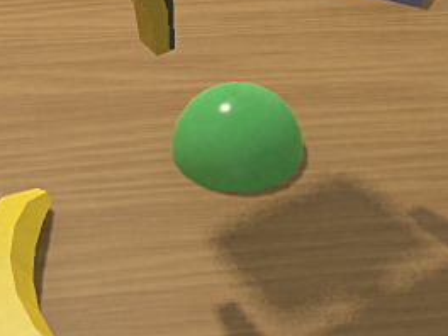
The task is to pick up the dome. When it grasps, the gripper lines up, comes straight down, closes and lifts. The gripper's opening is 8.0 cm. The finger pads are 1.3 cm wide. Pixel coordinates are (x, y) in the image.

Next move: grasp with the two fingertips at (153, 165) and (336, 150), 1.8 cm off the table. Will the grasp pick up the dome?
No.
